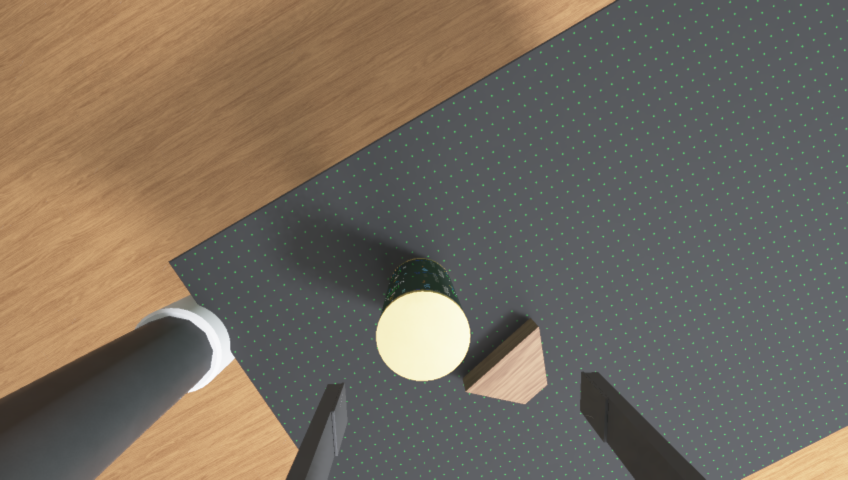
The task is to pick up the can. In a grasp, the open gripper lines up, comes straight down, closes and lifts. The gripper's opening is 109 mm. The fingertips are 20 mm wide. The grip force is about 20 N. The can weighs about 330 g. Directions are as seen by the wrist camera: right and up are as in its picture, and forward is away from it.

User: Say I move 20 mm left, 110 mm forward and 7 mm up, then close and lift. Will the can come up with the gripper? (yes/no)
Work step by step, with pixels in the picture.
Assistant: Open fingertips: [351, 328] and [492, 322]
Their height above the table: 98 mm
Way in: clear.
The fingers overlap it by 24 mm from their tips.
Width at the pads: 65 mm
Once gripped, the pads press on it head-on.
Weight: about 330 g
Center of mass: [421, 308], 1 mm horizontally from the middle of where it's gripped
The pads can hold that.
Answer: yes

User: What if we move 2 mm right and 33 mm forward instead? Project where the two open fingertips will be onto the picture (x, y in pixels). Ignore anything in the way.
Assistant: [362, 374] and [557, 366]

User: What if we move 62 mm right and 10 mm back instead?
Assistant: [483, 412] and [731, 401]

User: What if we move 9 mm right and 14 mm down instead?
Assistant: [366, 432] and [600, 420]

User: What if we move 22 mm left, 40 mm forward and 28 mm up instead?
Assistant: [323, 322] and [512, 314]

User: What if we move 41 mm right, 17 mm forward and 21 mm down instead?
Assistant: [434, 427] and [645, 417]

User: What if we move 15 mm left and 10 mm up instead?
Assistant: [314, 379] and [548, 369]

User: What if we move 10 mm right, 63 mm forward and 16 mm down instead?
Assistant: [383, 382] and [553, 375]

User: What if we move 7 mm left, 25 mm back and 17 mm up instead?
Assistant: [314, 387] and [590, 375]
